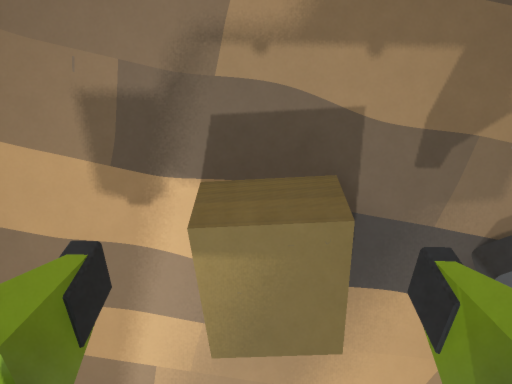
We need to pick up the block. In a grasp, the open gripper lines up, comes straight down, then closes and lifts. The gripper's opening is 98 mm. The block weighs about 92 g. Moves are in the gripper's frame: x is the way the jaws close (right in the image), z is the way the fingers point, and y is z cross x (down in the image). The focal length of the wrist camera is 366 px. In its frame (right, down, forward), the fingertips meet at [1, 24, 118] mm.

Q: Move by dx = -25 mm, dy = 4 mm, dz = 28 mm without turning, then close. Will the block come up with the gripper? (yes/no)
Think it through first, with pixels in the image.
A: Open fingertips: [72, 223] and [321, 227]
Their height above the table: 6 mm
Way in: a finger hits the block at [352, 247].
Answer: no
